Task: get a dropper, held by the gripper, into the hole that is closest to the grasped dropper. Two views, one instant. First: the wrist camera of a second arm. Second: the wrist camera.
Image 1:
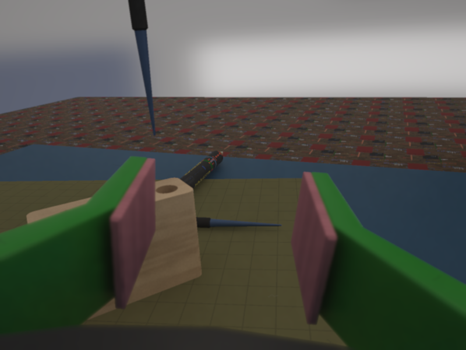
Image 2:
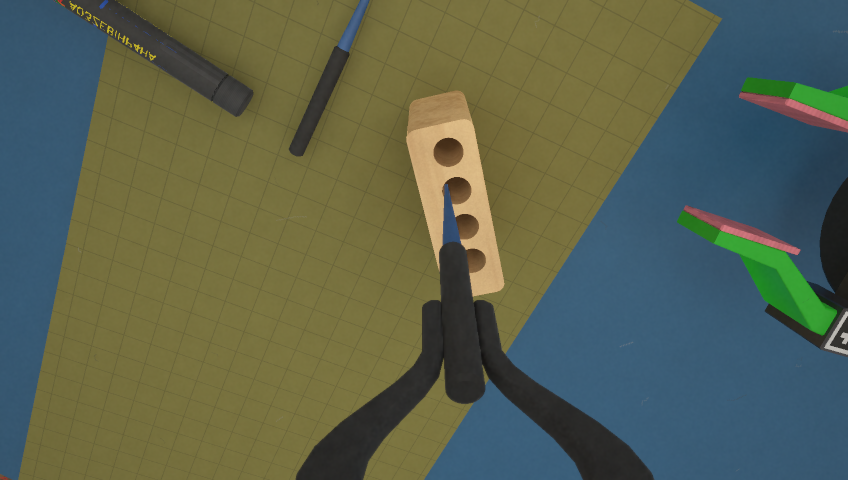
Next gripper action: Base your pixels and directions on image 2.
It's lined up and straight, so slide it straight in.
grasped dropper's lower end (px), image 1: [154, 135]
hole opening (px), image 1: [166, 189]
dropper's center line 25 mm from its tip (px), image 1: [147, 84]
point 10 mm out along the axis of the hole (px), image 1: [164, 171]
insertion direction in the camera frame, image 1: [0.06, 0.94, 0.34]
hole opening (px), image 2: [448, 152]
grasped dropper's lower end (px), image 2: [446, 185]
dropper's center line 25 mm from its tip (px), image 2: [449, 215]
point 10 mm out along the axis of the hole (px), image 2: [449, 160]
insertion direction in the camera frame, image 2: [0.00, -0.44, 0.90]
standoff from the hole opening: 2.92 cm
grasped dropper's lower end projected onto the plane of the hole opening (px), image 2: [443, 158]
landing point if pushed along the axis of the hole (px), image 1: [161, 188]
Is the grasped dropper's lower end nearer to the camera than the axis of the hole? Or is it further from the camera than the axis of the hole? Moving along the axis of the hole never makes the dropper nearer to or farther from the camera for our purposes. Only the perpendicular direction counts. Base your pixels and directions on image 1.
further
